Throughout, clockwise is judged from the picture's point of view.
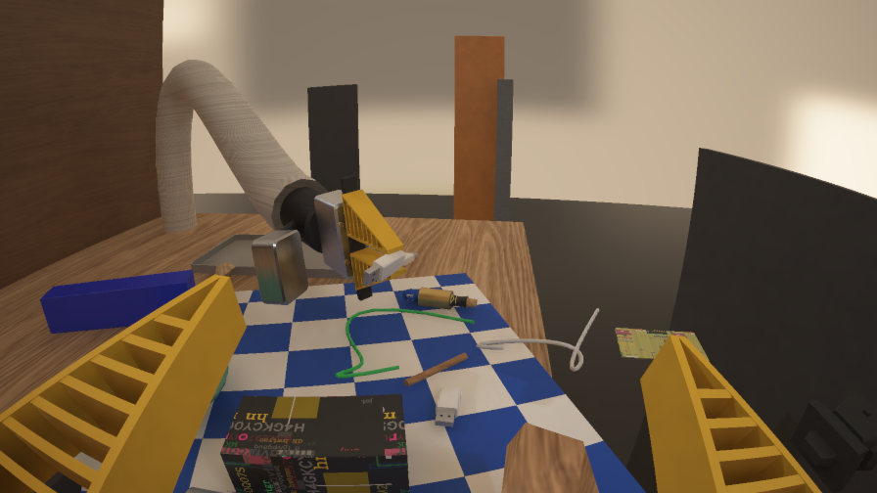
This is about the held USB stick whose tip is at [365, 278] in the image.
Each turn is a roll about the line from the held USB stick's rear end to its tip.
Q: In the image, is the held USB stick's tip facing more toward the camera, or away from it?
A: toward
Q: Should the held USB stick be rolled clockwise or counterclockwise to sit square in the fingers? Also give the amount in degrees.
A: 21° counterclockwise
